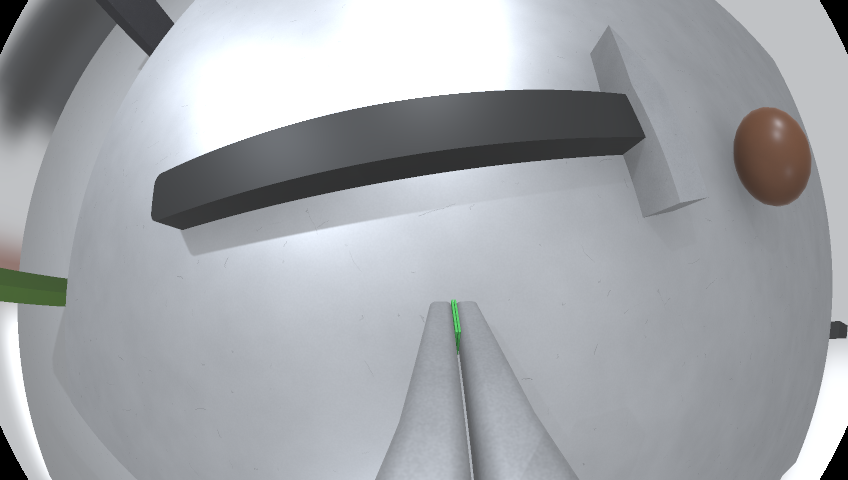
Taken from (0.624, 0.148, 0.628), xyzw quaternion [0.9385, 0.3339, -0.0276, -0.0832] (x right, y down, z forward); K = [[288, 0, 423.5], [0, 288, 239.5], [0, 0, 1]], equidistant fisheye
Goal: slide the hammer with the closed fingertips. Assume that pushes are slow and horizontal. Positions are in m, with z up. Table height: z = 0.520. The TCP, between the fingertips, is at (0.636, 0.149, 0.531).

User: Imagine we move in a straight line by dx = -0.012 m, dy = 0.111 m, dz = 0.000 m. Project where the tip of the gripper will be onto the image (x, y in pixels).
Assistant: (575, 94)

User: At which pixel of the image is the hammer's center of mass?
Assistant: (626, 127)

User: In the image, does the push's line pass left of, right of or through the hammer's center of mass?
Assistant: Left of it

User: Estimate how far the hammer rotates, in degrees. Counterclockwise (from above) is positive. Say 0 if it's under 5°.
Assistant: -35

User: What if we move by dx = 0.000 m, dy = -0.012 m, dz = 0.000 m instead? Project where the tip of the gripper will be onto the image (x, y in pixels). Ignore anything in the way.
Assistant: (429, 338)

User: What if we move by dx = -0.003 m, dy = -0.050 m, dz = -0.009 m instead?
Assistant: (359, 402)

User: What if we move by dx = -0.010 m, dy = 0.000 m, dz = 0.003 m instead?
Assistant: (429, 292)

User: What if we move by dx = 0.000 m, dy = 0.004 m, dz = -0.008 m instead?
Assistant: (457, 301)
